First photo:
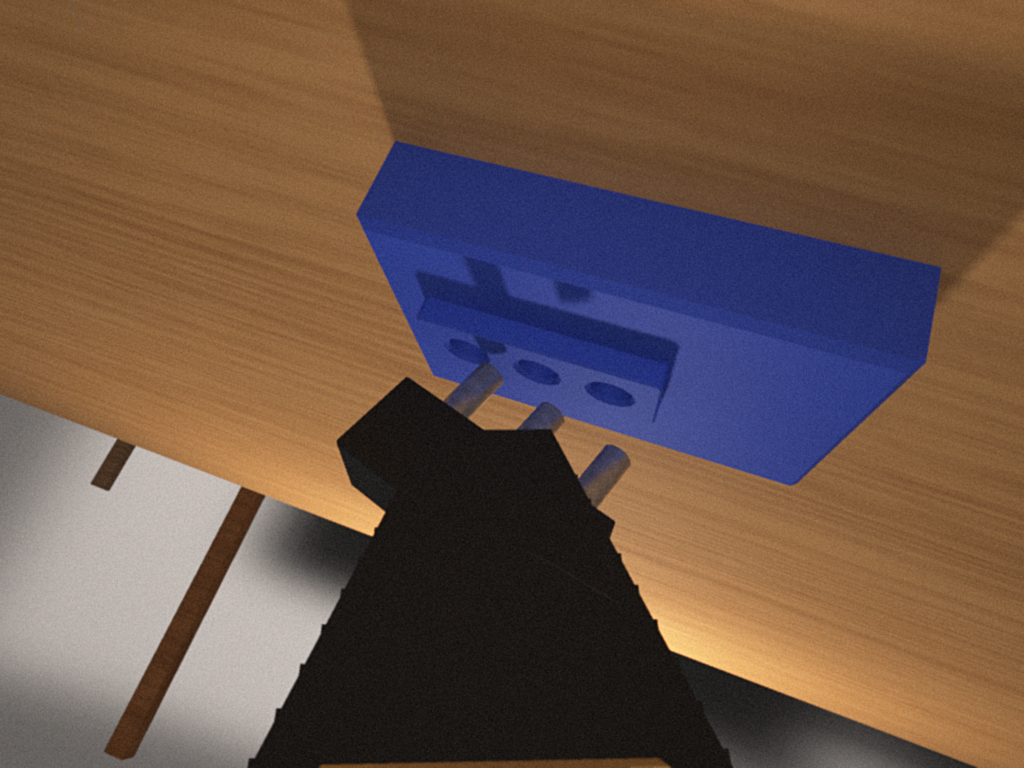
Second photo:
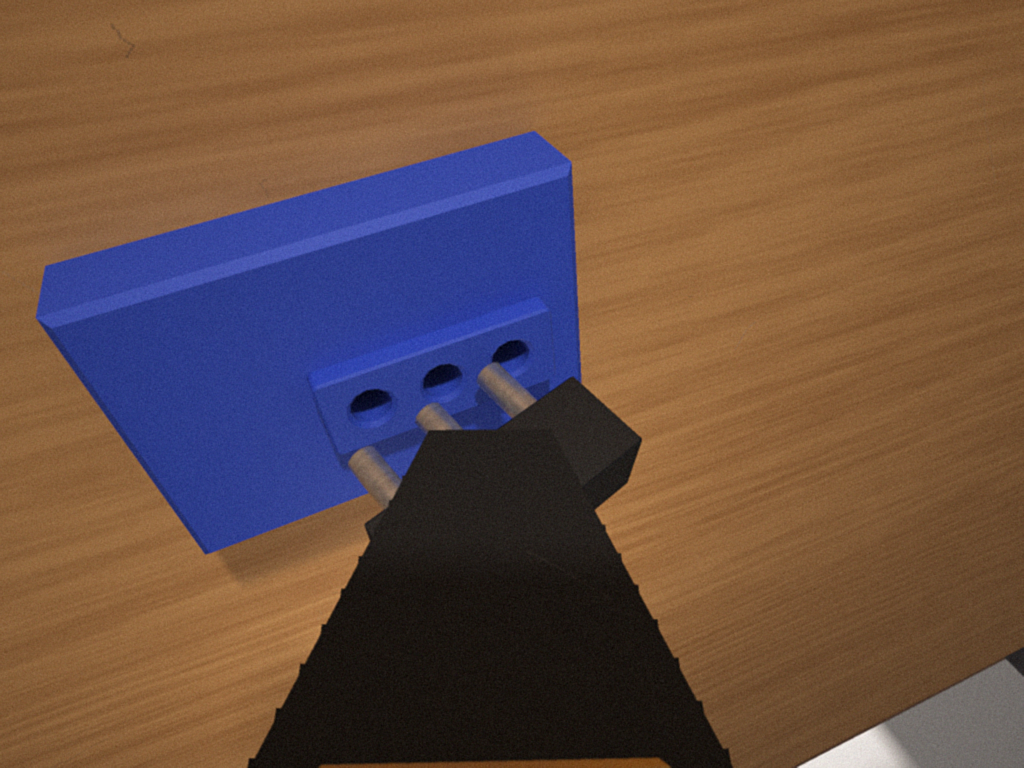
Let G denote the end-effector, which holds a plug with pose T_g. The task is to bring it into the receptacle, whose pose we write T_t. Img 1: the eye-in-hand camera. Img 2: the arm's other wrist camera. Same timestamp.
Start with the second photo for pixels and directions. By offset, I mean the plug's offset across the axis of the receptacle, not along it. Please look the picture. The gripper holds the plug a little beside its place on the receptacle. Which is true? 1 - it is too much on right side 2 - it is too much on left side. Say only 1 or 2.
2
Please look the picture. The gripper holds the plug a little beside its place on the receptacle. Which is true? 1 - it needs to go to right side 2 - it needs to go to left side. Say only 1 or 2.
1
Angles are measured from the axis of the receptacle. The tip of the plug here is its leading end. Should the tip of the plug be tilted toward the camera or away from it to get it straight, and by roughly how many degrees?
Away from the camera, 17°
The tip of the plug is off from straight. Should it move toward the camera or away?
away
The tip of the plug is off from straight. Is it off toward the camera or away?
toward
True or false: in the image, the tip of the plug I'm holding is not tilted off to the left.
False
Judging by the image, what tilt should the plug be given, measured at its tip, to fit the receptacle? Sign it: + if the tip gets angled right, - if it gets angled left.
15°
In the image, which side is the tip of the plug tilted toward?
Left
